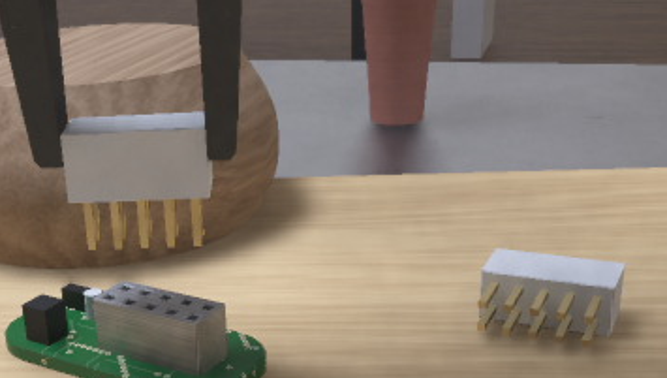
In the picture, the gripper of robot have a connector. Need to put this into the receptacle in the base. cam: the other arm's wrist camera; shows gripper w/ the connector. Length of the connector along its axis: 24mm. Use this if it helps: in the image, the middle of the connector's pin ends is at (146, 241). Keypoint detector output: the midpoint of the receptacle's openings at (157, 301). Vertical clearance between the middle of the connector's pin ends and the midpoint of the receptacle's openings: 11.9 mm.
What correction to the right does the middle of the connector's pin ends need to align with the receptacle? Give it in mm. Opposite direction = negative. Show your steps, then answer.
Lower end at (146, 241), receptacle at (157, 301)
Gap along the axis ≈ 11.9 mm
Pushed straight in, it lands at (151, 297)
Its miss has a component of 5.8 px to the left
Scale that way ≈ 5.04 px/mm
Offset = 5.8 / 5.04 = 1.2 mm
So: 1.2
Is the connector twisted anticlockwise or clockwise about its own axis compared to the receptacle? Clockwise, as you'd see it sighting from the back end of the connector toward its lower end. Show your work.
Across its lower end, its midline runs from (91, 243) to (202, 239)
Matched to the receptacle, that would run from (102, 233) to (192, 250)
So it's rolled about 31° anticlockwise
So: anticlockwise
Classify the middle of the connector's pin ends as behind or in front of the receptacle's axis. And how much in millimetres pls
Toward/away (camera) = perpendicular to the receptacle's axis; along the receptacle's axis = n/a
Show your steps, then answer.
Lower end at (146, 241), receptacle at (157, 301)
Gap along the axis ≈ 11.9 mm
Pushed straight in, it lands at (151, 297)
Its miss has a component of 4.3 px away from the viewer
Scale that way ≈ 2.07 px/mm
Offset = 4.3 / 2.07 = 2.1 mm
So: behind, 2.1 mm
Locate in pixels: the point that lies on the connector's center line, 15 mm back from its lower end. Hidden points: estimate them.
(139, 167)
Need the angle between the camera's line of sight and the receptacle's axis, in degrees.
66 degrees
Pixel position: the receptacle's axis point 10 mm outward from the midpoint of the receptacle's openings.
(153, 254)
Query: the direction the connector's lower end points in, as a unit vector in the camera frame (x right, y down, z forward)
[0.07, 0.89, 0.45]
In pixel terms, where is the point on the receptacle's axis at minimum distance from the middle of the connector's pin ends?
(152, 245)
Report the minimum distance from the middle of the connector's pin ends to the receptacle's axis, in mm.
2.4 mm
